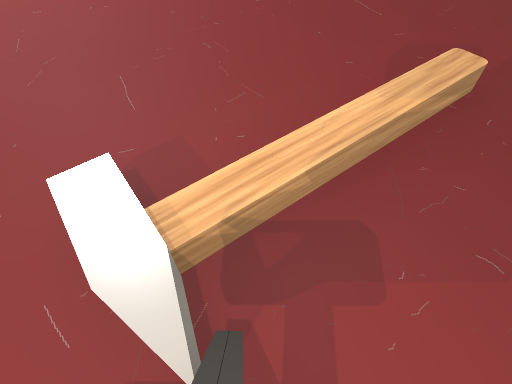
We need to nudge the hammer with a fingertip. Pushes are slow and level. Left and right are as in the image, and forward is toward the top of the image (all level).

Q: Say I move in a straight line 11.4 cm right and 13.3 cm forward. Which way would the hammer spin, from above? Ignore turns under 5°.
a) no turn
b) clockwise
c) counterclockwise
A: a

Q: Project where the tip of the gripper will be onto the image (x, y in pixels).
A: [439, 91]

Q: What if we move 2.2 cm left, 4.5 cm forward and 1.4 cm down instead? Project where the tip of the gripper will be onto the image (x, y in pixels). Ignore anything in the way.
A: [188, 237]
